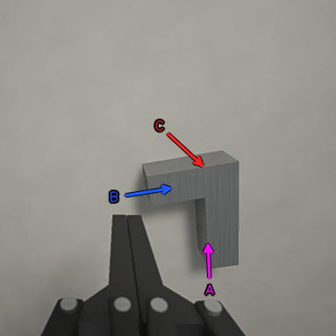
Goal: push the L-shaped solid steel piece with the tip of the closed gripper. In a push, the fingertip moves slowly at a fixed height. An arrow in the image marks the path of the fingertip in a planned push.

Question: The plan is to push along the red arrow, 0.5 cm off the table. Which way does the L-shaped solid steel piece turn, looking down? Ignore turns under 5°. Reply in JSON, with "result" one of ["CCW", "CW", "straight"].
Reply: {"result": "CW"}
